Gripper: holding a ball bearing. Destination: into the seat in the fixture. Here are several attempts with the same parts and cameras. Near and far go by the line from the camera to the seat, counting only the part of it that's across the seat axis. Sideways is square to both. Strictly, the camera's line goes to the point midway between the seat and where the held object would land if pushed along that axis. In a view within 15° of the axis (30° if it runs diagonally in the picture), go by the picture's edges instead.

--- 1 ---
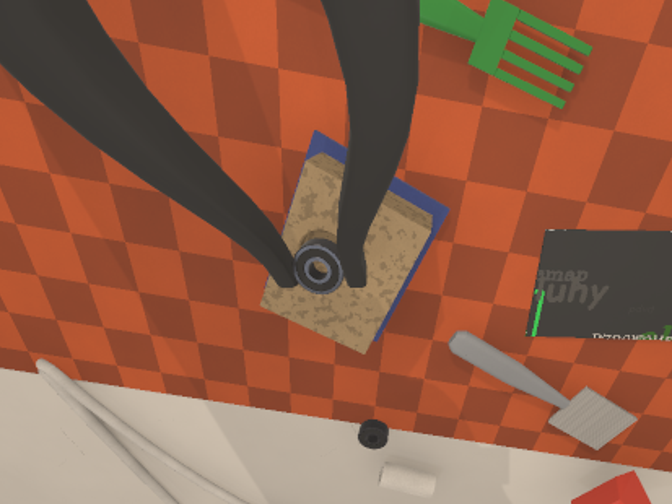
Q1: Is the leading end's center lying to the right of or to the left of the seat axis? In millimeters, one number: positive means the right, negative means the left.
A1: 3

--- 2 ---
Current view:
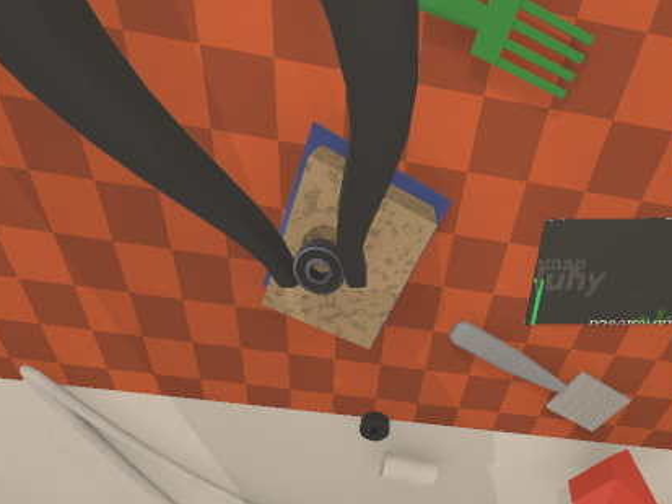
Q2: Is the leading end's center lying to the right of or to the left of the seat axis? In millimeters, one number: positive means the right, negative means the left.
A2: 0

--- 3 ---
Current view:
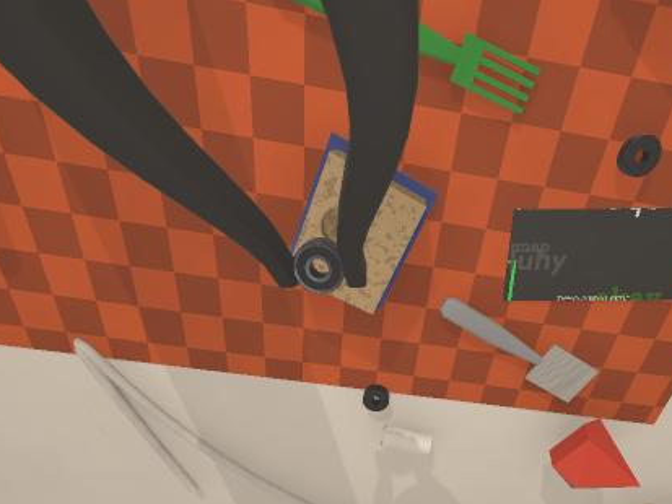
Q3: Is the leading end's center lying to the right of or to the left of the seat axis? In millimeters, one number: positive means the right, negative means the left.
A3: 2

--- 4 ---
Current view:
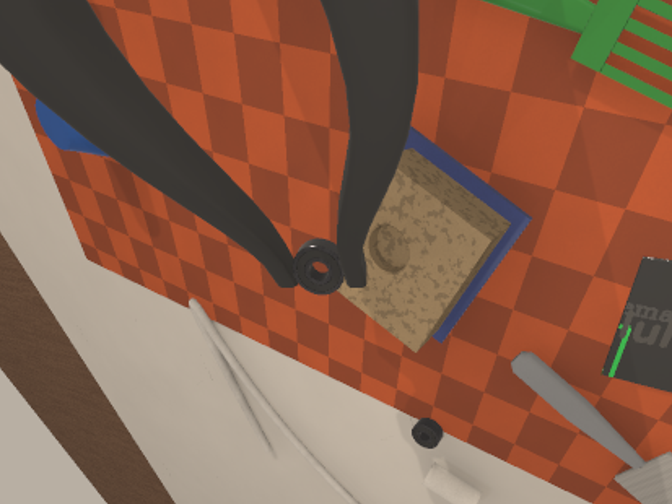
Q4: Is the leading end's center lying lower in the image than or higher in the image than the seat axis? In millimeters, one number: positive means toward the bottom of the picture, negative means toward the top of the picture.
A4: -7

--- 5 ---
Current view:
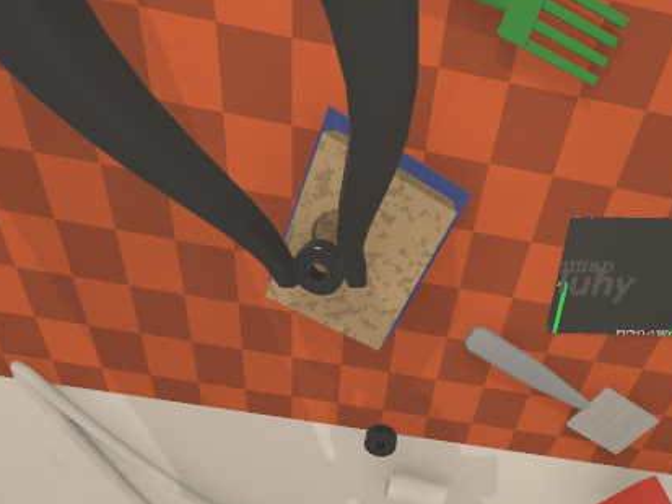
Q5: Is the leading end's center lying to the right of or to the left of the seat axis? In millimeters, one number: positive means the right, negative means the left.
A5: -6

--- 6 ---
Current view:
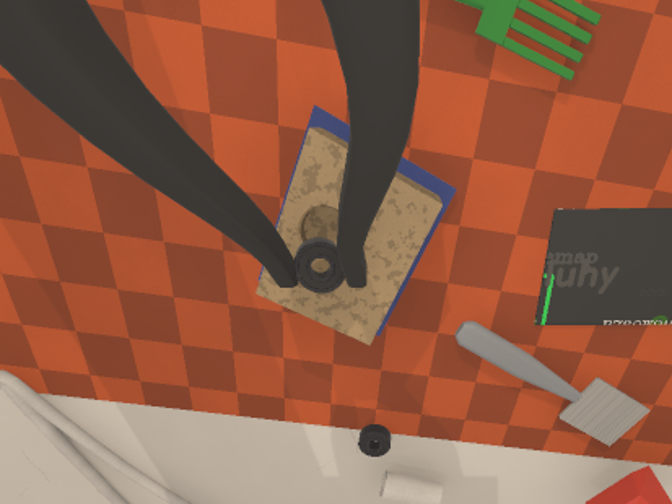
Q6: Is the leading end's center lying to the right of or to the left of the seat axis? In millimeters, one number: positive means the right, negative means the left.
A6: -2

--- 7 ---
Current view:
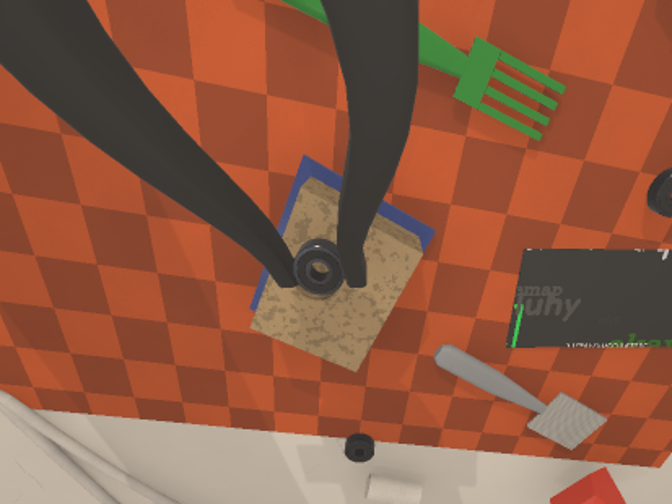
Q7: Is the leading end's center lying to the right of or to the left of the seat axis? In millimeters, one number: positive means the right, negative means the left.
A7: 0

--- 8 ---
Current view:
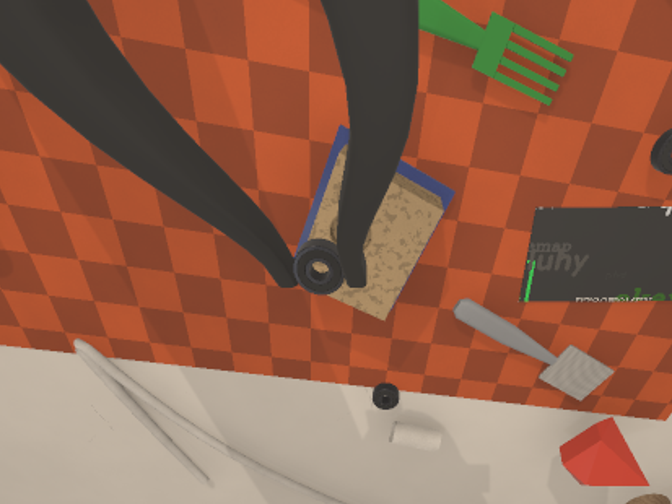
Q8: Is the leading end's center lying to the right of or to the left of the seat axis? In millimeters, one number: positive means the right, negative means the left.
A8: -7
